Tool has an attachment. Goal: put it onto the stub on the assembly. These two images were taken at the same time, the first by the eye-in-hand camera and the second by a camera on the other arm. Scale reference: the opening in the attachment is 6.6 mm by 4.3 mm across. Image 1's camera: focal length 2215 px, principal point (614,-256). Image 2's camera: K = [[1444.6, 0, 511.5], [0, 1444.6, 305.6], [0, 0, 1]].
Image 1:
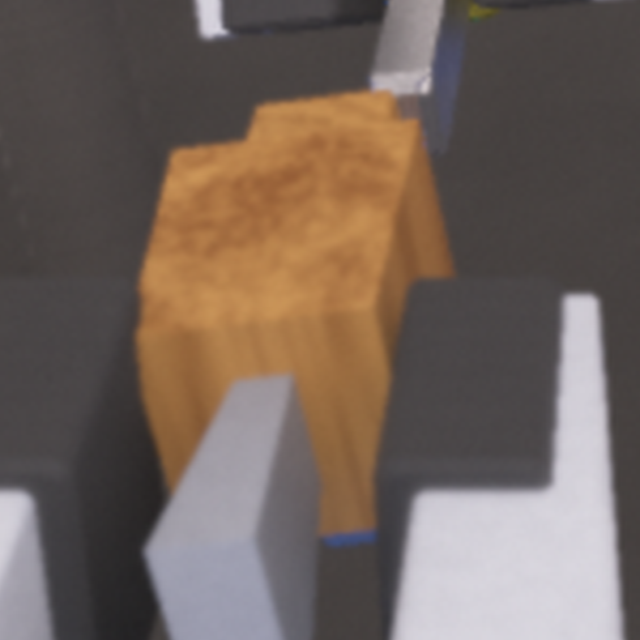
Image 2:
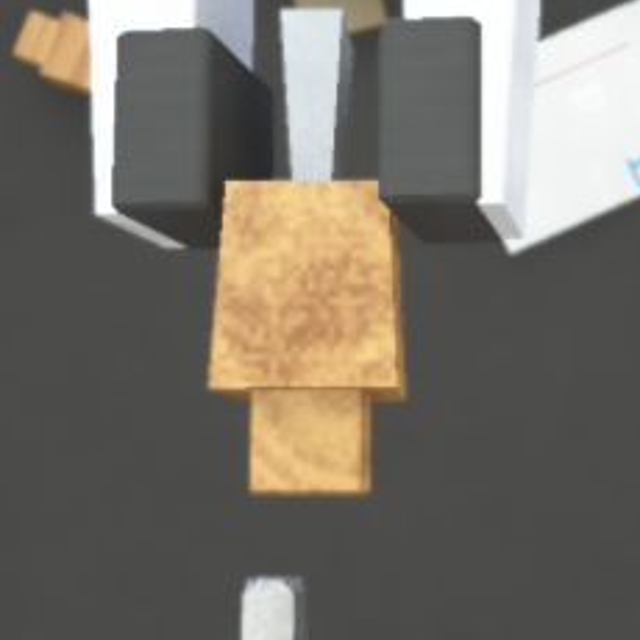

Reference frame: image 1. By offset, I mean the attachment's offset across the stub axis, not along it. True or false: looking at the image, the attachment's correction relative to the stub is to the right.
True
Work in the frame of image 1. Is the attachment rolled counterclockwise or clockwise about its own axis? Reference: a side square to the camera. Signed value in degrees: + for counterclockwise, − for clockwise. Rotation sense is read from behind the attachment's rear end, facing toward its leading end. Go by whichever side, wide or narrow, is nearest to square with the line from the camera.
23.6
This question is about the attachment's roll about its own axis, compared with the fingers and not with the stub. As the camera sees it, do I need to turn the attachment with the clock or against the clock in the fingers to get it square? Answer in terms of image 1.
with
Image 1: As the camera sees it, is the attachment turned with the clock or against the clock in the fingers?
against
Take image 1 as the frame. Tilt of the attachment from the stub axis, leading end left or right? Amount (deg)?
0.0°
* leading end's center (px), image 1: (342,172)
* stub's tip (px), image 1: (406,123)
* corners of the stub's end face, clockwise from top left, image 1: (371,87), (426,81), (440,160), (386,165)
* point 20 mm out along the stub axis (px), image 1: (368,312)
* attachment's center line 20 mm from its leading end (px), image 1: (291,378)
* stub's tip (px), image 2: (275,579)
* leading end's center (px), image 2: (312,494)
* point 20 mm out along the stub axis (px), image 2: (279,333)
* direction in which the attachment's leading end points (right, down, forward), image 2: [0.00, 0.99, -0.13]
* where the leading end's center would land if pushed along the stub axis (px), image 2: (311,579)
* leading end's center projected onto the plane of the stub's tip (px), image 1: (356,114)
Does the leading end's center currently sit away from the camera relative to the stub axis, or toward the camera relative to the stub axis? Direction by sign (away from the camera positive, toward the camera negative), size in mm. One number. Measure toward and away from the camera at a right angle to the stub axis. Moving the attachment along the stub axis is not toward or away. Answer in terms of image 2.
-1.5
